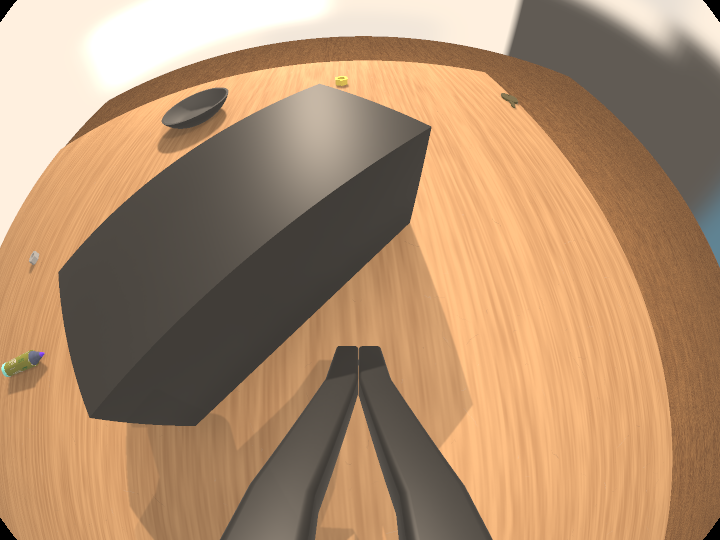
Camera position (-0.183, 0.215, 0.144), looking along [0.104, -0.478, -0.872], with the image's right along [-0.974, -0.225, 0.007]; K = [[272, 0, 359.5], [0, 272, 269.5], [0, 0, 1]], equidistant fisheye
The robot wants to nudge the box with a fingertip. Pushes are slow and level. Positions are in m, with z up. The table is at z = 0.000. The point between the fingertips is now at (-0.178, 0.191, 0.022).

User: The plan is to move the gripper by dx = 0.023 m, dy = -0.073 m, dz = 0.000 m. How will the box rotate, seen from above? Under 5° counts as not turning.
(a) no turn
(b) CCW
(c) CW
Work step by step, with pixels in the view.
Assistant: The push goes from (358, 355) to (349, 221).
In the view, it goes mostly up.
The center of mass is at (244, 239). Projected to the push's height, it's at (253, 255).
The push's line passes right of the center of mass.
Pushing up, right of the center of mass, turns it counterclockwise.
Answer: b
